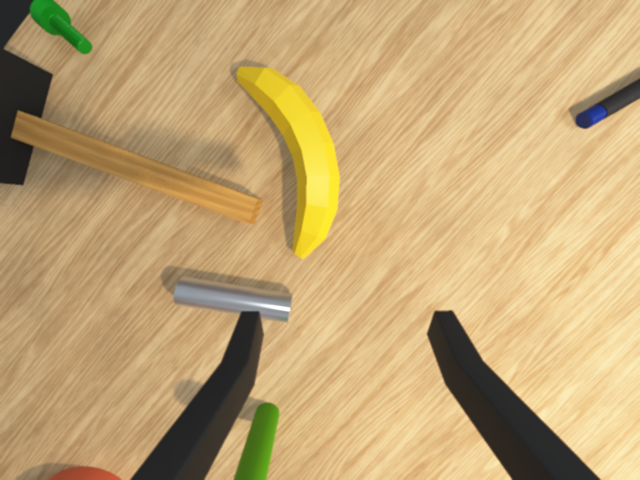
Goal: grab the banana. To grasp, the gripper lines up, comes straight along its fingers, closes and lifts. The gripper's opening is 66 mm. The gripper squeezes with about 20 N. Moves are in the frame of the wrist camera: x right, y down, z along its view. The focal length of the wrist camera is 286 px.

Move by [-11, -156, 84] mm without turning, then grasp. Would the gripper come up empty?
Yes.
